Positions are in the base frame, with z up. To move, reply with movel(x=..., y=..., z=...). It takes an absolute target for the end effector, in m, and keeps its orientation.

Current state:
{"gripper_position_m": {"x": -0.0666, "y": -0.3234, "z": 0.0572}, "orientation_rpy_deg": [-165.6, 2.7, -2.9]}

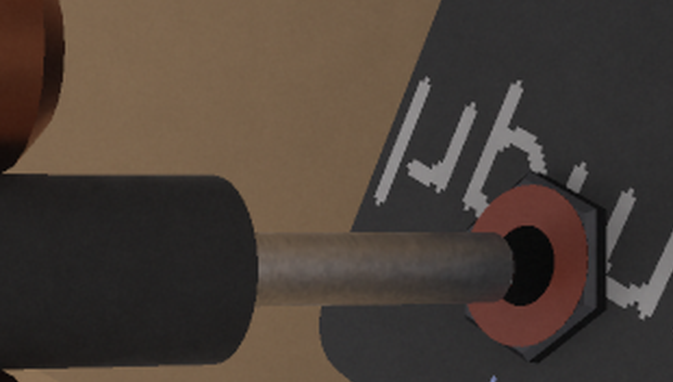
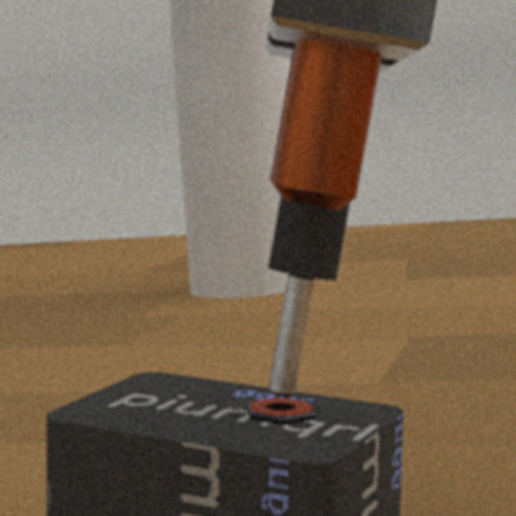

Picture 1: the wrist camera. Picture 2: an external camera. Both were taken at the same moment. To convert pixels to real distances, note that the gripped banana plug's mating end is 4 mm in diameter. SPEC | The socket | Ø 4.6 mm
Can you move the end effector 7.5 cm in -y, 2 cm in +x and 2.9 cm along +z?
movel(x=-0.0466, y=-0.3984, z=0.0862)
